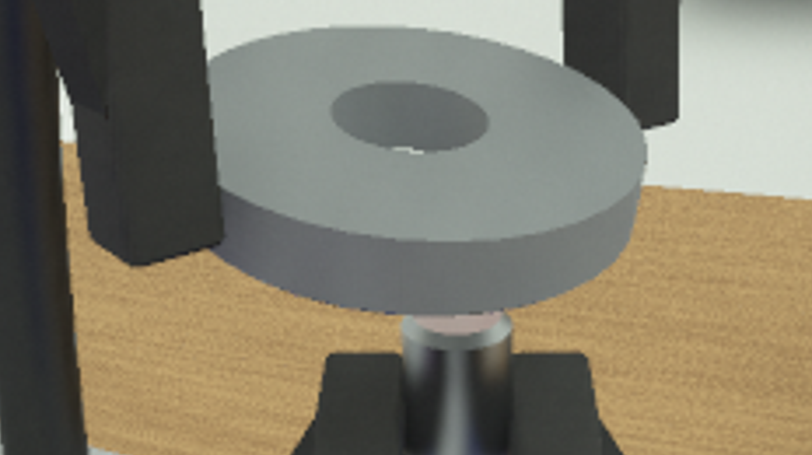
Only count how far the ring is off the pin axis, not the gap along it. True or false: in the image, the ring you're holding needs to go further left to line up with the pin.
False

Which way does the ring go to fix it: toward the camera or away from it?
Away from the camera, 1.3 mm.

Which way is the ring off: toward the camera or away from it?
Toward the camera, 1.3 mm.

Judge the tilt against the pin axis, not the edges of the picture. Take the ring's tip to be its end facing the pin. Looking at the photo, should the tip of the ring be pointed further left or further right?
It should be pointed further right.

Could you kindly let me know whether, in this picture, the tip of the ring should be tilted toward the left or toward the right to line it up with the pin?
The tip should be tilted toward the right.

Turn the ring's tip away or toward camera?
toward

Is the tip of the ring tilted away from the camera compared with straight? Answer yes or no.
yes
